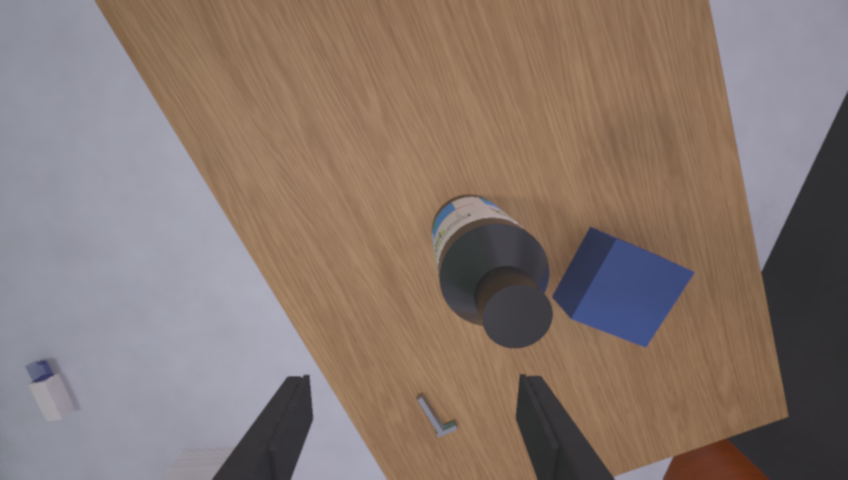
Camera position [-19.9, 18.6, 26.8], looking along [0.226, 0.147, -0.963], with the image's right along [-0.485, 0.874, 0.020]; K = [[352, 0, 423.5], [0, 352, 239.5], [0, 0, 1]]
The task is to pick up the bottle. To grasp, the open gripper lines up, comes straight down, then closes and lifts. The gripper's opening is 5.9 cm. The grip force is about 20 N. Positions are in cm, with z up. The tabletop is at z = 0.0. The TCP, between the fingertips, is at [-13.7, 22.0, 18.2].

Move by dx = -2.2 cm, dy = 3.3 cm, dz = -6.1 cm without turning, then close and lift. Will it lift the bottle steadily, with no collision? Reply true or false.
true

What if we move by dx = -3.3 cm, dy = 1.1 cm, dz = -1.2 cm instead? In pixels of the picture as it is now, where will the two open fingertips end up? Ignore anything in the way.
[401, 302] and [593, 303]

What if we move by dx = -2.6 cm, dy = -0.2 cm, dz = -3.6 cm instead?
[365, 272] and [524, 272]
